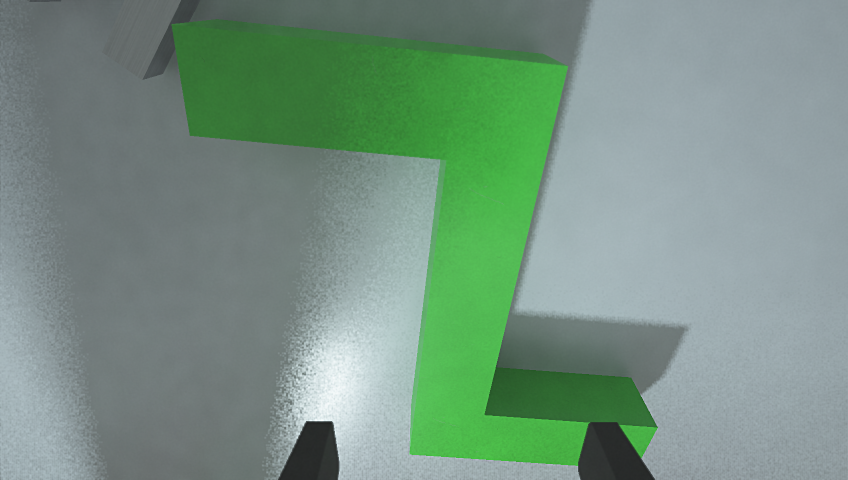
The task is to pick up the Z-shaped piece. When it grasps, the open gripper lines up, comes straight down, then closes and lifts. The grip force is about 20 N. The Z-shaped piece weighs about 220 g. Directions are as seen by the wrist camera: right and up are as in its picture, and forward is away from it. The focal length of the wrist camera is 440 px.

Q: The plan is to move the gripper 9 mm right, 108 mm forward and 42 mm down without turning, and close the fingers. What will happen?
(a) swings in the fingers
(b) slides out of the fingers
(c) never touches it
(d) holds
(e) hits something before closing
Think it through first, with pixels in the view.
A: Open fingertips: [400, 427] and [519, 427]
Their height above the table: 12 mm
Way in: a finger hits the Z-shaped piece at [537, 447].
Answer: e

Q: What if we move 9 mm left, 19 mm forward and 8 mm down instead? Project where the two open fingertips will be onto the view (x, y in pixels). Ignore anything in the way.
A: [317, 442] and [524, 442]
